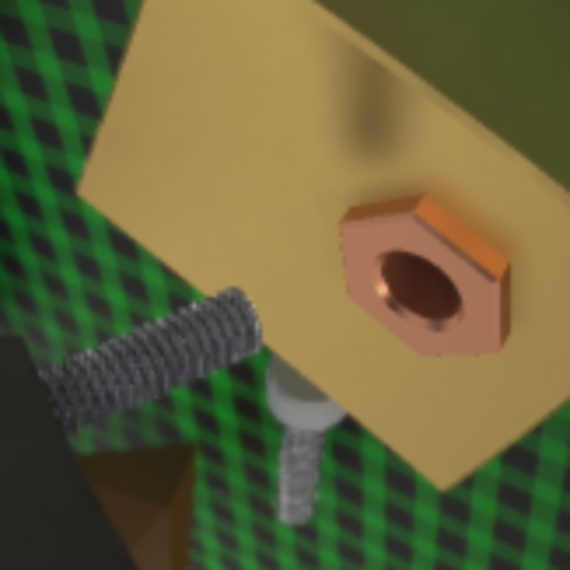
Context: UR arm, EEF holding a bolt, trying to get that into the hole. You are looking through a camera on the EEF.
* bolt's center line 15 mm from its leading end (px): x=80, y=391
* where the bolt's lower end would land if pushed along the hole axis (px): x=300, y=246
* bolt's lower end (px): x=246, y=318
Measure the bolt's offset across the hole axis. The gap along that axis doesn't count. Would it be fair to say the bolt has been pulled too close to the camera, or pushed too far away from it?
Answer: pushed
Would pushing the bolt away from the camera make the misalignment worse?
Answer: Yes
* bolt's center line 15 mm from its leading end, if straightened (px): x=135, y=454
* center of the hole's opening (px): x=417, y=291
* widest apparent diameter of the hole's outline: 91 px
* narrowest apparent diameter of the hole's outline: 54 px
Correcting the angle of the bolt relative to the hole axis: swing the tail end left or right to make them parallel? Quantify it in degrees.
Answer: right, 27°
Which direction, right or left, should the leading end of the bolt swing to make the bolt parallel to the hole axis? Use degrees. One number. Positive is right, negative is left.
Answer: -27
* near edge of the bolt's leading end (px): x=253, y=304
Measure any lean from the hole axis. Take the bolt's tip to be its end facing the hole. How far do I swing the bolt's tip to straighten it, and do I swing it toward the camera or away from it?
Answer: 5°, away from the camera
